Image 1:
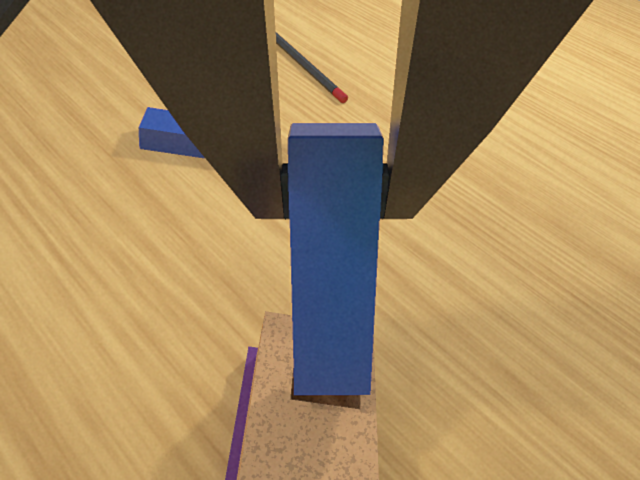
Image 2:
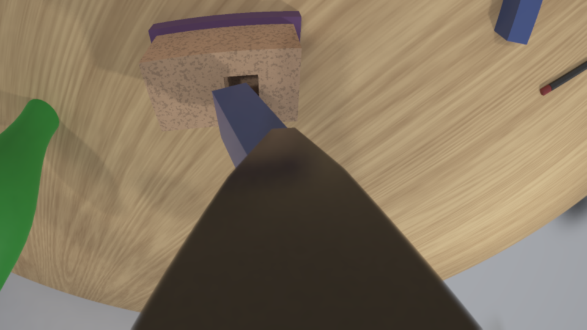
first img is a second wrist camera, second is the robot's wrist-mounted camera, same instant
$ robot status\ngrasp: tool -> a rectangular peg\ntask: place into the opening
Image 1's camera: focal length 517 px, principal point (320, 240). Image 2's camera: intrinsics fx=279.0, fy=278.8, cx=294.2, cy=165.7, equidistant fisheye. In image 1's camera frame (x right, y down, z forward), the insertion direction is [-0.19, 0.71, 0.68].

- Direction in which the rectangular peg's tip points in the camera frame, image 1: [0.00, 0.91, 0.42]

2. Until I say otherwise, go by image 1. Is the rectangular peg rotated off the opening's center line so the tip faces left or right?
Right
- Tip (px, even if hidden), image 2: (232, 110)
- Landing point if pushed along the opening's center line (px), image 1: (325, 395)

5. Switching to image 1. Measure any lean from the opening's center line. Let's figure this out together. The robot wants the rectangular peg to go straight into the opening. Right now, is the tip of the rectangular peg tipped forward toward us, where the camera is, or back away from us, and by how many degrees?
Forward toward us, 15 degrees.

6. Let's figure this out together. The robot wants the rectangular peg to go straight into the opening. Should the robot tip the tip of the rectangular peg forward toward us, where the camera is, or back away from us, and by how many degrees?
Back away from us, 15 degrees.
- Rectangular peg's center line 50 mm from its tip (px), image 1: (333, 232)
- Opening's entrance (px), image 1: (326, 383)
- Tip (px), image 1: (331, 379)
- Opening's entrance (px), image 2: (242, 96)
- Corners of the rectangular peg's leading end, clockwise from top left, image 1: (298, 365), (364, 365), (368, 395), (296, 395)
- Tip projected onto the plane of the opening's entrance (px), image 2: (233, 97)
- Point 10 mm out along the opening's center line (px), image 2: (242, 110)
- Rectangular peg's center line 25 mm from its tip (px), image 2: (250, 138)

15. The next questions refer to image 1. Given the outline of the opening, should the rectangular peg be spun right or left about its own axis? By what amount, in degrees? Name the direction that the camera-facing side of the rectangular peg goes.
Left, 1°
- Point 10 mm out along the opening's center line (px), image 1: (332, 367)

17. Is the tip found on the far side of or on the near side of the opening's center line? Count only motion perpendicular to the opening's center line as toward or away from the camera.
Near side

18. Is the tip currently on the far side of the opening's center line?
No
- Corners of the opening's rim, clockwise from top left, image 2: (223, 77), (258, 74), (260, 115), (229, 117)

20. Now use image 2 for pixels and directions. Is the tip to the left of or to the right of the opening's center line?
Left

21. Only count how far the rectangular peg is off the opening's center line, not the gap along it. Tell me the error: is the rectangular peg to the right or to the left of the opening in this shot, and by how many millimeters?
To the left, 4 millimeters
